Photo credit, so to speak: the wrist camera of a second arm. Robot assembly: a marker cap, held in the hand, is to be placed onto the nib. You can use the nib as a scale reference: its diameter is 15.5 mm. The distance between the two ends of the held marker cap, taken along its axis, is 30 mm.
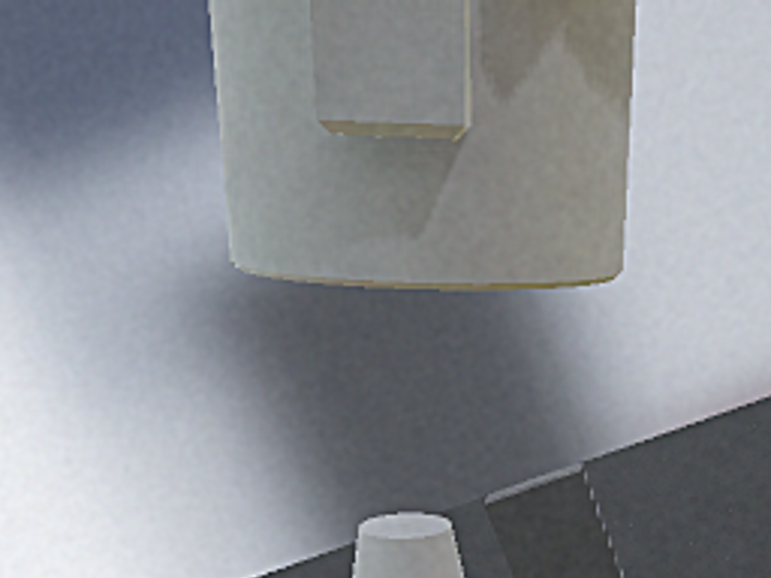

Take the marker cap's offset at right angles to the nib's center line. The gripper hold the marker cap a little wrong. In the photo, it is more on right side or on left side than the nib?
Right side

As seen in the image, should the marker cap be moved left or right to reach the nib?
Left

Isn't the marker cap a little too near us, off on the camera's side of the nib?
No

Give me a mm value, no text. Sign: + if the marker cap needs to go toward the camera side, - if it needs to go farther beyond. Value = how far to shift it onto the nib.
5.7

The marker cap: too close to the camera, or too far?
Too far

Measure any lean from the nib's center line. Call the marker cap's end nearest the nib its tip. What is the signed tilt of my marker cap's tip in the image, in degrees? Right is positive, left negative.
-1.9°
